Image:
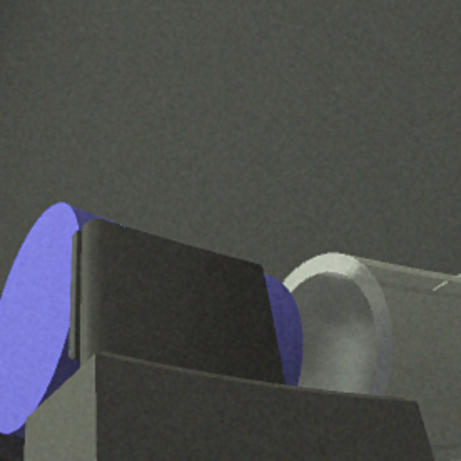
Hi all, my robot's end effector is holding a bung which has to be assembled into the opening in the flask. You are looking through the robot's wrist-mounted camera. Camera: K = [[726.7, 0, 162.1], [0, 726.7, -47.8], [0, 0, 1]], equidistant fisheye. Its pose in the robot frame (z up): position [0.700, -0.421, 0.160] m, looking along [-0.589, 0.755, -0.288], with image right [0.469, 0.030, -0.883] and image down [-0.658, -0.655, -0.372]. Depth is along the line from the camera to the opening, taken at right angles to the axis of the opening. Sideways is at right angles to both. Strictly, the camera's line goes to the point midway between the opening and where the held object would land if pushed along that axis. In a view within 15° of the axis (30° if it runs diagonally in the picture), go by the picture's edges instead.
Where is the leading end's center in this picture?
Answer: (242, 364)

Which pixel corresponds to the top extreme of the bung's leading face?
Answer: (260, 274)

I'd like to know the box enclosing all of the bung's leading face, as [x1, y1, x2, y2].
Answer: [191, 274, 303, 456]

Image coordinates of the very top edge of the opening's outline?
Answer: (326, 271)

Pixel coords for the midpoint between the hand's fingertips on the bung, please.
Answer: (106, 320)

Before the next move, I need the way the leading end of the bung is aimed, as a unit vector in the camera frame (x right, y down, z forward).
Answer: [0.87, 0.40, 0.29]

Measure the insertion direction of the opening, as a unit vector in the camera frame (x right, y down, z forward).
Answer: [0.88, 0.37, 0.29]

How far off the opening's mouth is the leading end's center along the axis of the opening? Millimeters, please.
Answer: 15.7 mm

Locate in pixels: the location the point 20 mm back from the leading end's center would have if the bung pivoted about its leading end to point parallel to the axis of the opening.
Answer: (107, 341)

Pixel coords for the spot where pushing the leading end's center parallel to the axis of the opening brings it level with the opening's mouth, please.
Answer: (331, 375)

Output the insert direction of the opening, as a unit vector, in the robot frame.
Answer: [0.00, 0.00, -1.00]

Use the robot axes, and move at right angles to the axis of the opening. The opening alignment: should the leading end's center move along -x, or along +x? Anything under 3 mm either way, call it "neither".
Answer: -x

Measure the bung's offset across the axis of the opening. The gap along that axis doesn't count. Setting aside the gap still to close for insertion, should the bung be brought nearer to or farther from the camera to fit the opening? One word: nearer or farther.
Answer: farther

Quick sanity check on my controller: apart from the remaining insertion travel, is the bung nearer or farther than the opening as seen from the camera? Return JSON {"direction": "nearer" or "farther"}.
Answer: {"direction": "nearer"}

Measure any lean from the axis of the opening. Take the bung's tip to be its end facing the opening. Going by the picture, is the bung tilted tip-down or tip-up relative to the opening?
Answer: tip-down

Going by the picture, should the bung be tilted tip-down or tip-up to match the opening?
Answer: tip-up

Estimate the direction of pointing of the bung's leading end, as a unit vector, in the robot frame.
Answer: [-0.03, -0.02, -1.00]
